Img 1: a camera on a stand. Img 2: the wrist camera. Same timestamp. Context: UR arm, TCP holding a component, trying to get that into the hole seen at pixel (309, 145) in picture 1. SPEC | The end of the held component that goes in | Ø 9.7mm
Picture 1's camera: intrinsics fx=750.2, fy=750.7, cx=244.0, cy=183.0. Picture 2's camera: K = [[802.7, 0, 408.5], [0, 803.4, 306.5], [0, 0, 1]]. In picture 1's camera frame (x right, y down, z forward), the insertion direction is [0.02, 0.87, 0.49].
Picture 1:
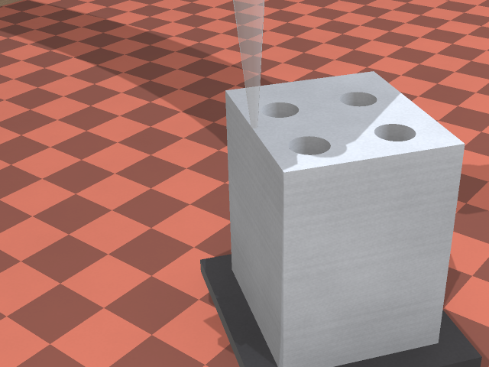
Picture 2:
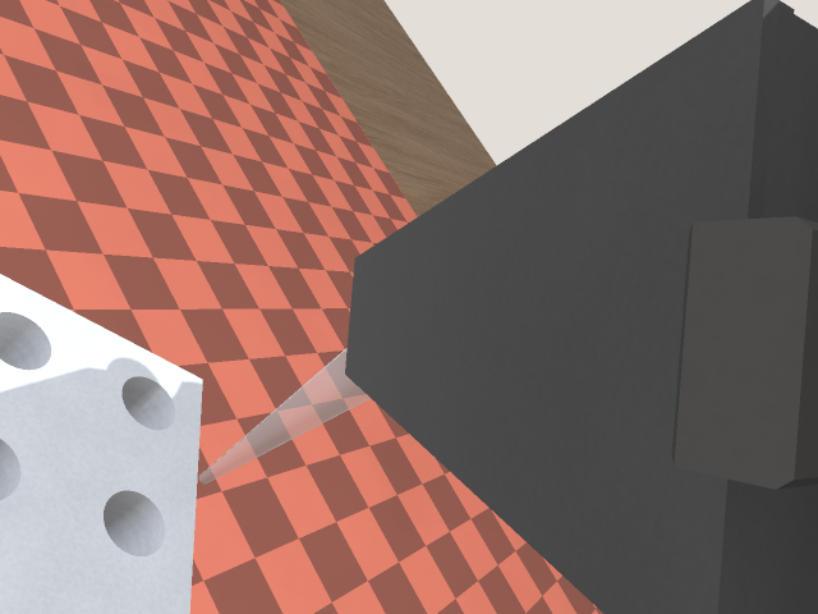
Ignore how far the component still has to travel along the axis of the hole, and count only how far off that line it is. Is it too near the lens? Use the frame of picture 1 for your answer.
No

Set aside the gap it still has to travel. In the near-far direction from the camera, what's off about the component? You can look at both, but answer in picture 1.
It's too far from the camera.

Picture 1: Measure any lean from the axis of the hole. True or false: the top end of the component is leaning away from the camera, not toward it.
True

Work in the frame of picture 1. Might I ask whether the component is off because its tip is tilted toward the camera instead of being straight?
Yes

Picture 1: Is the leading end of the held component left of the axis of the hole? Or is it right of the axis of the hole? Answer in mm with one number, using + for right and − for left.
-16

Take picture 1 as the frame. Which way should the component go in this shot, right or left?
It should go right.

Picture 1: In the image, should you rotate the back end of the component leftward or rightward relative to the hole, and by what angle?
Rightward, 2°

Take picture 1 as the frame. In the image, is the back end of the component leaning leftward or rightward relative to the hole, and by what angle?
Leftward, 2°
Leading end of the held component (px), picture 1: [254, 127]
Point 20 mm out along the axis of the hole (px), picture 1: [310, 77]
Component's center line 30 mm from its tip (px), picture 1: [249, 23]
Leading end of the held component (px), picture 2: [203, 479]
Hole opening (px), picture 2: [149, 402]
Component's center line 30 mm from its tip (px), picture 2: [316, 402]
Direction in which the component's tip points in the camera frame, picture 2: [-0.75, 0.52, 0.41]
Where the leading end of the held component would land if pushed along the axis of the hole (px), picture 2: [197, 483]
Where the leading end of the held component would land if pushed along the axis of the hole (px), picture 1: [254, 132]
